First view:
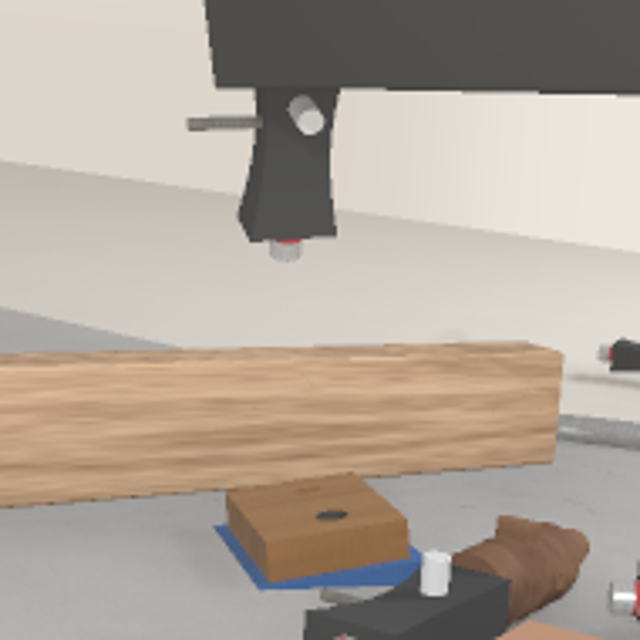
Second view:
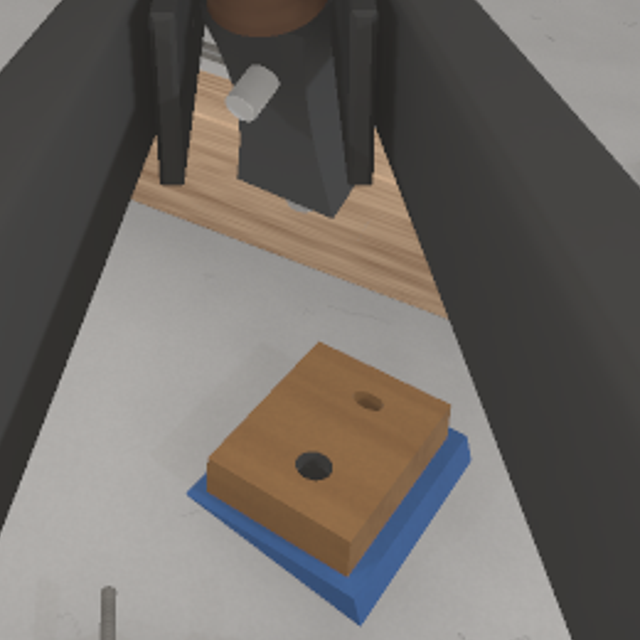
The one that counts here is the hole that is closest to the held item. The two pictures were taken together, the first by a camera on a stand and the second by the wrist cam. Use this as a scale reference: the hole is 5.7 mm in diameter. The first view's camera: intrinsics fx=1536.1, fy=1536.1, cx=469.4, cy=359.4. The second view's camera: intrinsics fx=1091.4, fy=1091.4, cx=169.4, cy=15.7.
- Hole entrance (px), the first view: [331, 515]
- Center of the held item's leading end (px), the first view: [285, 254]
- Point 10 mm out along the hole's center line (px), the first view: [327, 460]
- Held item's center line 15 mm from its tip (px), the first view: [290, 173]
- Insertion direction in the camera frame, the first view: [0.05, 0.98, 0.21]
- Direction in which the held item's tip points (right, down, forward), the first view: [-0.12, 0.84, 0.52]
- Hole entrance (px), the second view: [314, 465]
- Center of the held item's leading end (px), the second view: [305, 197]
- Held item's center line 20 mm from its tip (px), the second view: [287, 100]
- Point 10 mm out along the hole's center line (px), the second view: [317, 416]
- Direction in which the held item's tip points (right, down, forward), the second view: [0.19, 0.71, 0.67]
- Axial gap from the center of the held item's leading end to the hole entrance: 46.5 mm
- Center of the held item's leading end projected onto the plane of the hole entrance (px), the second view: [290, 449]
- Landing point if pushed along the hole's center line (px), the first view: [306, 518]
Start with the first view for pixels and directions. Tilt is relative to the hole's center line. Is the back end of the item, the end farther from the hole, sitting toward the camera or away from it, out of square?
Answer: Toward the camera
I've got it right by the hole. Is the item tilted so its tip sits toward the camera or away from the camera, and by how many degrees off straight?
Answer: Tip away from the camera, 21°
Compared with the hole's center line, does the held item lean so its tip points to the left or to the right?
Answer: Left
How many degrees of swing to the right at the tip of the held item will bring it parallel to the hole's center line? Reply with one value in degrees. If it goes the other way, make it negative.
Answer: 8
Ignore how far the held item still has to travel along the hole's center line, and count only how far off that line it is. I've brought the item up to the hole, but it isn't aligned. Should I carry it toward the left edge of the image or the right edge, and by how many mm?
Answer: The right edge, 4.4 mm
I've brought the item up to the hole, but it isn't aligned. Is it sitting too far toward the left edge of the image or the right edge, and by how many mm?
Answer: The left edge, 4.4 mm
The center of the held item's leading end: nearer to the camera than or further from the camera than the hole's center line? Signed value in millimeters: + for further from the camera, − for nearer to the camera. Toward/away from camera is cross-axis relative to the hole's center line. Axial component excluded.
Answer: -0.6
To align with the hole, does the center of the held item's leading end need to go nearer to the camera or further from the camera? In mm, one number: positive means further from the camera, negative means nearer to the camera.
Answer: 0.6
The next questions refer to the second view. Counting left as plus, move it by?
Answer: -3.7 mm
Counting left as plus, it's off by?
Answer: 3.7 mm
